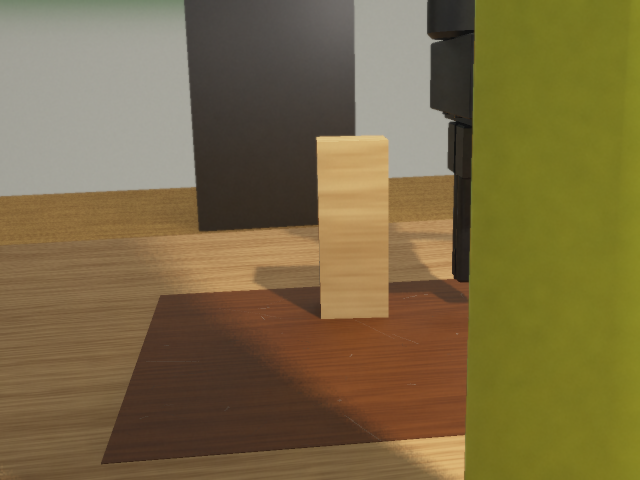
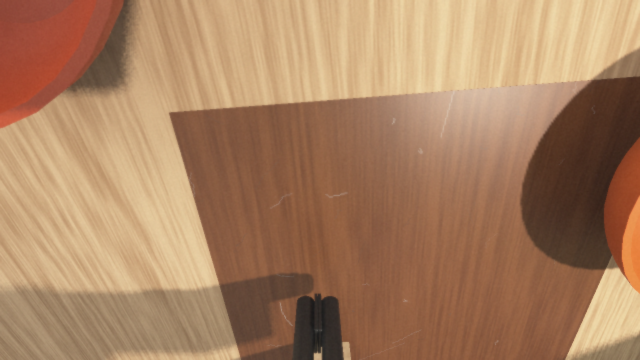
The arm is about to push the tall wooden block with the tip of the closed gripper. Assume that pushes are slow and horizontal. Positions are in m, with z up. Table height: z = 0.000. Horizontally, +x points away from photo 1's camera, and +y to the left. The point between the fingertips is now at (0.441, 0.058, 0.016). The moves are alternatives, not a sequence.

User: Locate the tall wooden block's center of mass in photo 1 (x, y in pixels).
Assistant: (352, 226)

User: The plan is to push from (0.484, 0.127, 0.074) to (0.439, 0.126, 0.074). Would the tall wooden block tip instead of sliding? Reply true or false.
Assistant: true

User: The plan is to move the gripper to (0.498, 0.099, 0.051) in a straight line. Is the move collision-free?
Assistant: Yes

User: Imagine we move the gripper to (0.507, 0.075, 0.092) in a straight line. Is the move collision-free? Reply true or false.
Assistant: true
